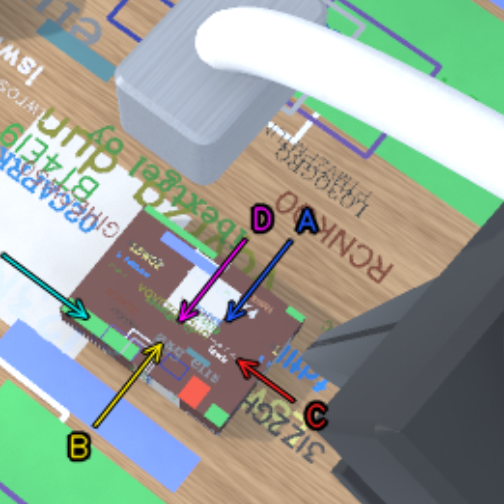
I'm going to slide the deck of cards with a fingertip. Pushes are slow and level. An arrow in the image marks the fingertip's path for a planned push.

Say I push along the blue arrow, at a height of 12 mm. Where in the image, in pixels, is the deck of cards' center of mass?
(181, 318)

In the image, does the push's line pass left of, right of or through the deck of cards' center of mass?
Right of it

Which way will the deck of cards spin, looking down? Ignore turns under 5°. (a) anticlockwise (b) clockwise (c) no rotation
b
